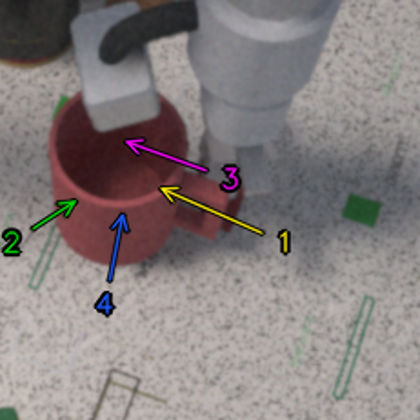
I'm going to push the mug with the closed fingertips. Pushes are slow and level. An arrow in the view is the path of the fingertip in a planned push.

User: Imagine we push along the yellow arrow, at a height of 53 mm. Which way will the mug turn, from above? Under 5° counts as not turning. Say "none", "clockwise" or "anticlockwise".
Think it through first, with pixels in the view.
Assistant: The push goes from (262, 233) to (162, 188).
In the view, it goes mostly left.
The center of mass is at (125, 187). Projected to the push's height, it's at (127, 171).
The push's line passes through the center of mass.
Pushing left, through the center of mass, slides it with almost no turn.
Answer: none
